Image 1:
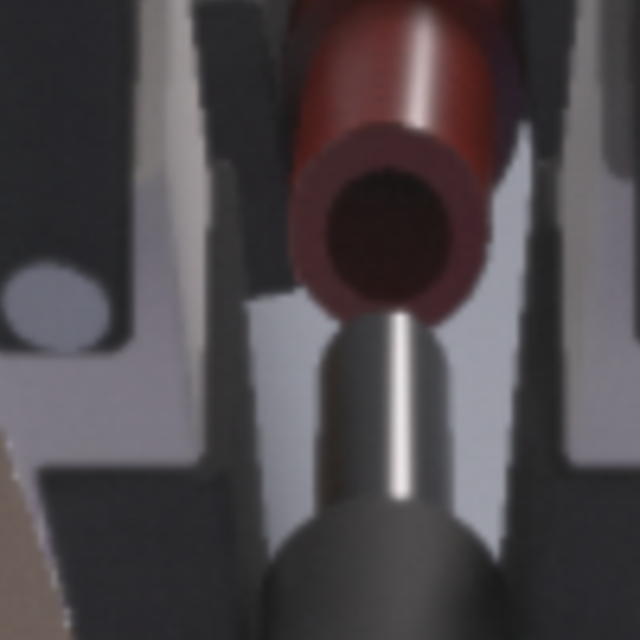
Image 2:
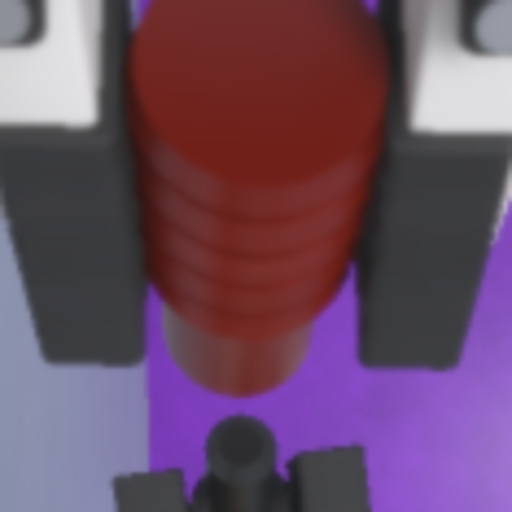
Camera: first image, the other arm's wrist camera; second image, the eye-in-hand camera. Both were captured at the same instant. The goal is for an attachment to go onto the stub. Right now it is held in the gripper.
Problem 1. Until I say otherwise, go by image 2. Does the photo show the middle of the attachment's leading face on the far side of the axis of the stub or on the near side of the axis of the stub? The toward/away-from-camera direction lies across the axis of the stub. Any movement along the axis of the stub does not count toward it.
far side
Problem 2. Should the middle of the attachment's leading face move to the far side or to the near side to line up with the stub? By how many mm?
near side, 4.2 mm
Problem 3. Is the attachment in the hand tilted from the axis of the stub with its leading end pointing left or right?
left
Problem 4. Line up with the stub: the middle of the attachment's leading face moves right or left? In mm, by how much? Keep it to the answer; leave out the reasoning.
right, 0.1 mm
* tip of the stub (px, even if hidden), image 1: (383,364)
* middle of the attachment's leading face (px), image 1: (388,237)
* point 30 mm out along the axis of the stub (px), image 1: (383,144)
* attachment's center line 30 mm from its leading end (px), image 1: (405,48)
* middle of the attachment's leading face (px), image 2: (237,325)
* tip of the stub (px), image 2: (241,444)
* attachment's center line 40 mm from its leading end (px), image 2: (258,95)
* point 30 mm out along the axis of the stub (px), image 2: (239,342)
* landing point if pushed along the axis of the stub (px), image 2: (239,412)
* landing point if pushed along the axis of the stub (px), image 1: (389,422)
